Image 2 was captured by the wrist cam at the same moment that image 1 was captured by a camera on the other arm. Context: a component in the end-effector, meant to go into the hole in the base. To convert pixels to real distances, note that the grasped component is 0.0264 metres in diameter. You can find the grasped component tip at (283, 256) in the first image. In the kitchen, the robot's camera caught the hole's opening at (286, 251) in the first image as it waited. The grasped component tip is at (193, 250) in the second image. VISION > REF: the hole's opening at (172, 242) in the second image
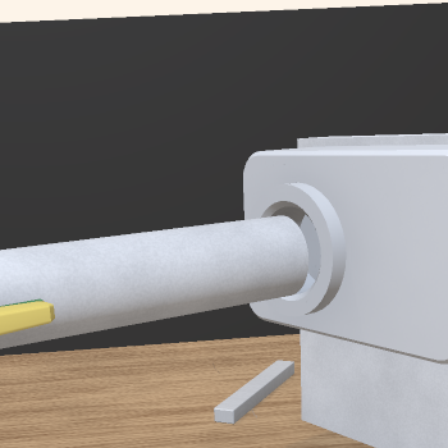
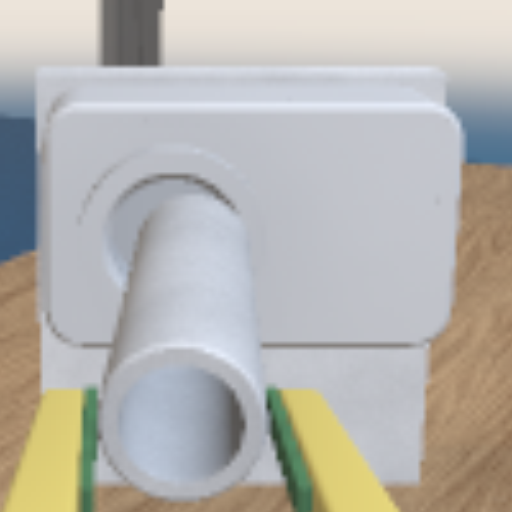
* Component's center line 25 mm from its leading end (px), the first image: (219, 266)
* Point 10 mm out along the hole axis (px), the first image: (263, 255)
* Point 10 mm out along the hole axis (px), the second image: (174, 253)
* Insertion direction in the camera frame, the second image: [0.00, -0.25, 0.97]
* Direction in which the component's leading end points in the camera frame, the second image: [0.08, -0.25, 0.97]
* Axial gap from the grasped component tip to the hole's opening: 5.1 mm
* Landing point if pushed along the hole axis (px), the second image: (191, 244)
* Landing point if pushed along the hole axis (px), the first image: (295, 254)
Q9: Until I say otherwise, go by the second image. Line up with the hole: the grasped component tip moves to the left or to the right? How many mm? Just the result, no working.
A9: 4.3 mm left
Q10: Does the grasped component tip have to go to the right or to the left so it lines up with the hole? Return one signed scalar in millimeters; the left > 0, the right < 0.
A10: 4.3
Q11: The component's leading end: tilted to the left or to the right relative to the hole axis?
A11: Right
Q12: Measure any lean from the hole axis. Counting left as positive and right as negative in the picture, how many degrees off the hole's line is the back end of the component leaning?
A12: 5°
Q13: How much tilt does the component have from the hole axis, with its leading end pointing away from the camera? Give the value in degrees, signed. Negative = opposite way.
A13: 1
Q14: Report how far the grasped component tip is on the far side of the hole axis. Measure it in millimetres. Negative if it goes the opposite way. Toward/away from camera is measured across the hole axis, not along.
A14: 1.4
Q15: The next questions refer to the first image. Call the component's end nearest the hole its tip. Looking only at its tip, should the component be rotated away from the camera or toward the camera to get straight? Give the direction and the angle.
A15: Away from the camera, 5°
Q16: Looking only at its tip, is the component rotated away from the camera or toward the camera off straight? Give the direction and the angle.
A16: Toward the camera, 5°
